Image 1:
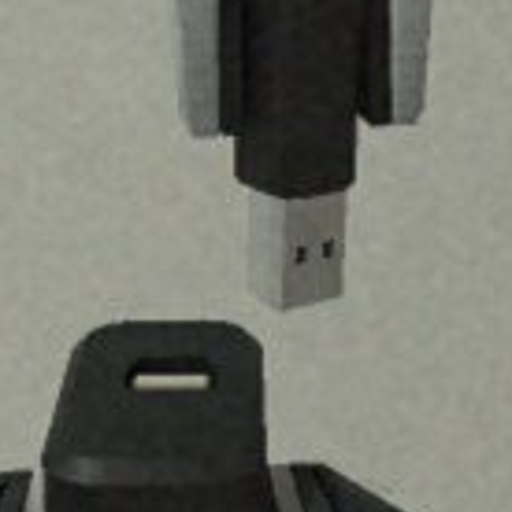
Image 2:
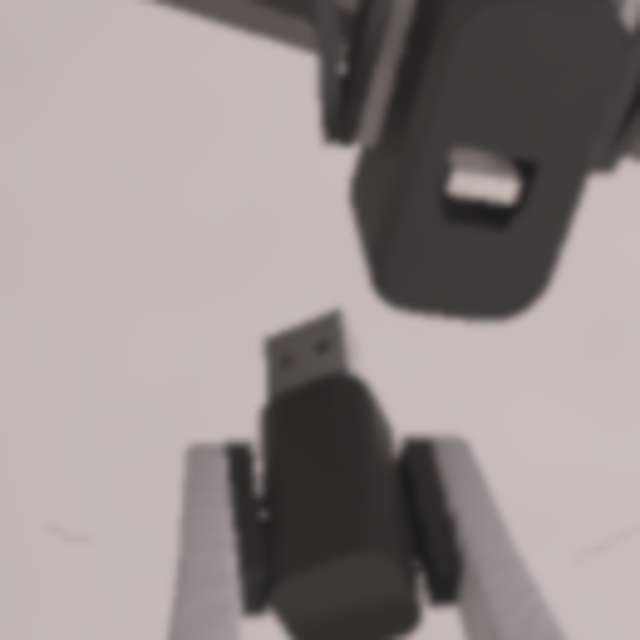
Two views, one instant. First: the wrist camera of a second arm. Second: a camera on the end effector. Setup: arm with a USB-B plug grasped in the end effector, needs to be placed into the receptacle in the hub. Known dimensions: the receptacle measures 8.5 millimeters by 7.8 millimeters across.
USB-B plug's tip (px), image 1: (289, 294)
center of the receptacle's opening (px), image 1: (170, 372)
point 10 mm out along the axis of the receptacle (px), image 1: (167, 265)
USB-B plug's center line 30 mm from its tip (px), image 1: (300, 9)
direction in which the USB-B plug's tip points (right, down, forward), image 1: [-0.03, 0.99, 0.15]
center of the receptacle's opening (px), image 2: (485, 191)
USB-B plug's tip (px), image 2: (317, 350)
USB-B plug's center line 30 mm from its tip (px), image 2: (340, 555)
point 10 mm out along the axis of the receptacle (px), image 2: (509, 248)
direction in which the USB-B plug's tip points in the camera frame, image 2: [-0.08, -0.37, 0.93]
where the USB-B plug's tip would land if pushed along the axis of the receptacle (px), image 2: (316, 347)
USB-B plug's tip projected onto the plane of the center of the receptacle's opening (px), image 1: (289, 299)
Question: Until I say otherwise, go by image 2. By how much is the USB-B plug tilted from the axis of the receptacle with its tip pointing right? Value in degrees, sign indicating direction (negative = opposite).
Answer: 2
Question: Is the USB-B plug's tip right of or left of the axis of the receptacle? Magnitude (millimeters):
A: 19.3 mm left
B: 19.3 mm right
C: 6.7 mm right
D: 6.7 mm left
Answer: A
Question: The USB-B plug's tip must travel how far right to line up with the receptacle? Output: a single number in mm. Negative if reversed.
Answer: 19.3
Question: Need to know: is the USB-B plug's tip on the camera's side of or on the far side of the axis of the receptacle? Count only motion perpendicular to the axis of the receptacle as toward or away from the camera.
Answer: far side
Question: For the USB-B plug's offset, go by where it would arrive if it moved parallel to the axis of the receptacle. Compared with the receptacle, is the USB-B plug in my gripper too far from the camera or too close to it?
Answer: It's too far from the camera.
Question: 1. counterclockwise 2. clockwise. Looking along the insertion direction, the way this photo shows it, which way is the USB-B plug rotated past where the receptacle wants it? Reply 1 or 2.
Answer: 1
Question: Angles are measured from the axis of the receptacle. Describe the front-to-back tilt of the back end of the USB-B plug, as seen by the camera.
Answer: Leaning toward the camera
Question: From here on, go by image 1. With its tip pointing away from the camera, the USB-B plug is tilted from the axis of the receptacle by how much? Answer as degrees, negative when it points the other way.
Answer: 2
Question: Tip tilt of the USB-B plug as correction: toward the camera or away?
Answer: As correction, the tip should be tilted 2° toward the camera.
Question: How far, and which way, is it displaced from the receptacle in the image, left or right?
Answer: 11.6 mm right
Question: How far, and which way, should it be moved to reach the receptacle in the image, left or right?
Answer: 11.6 mm left
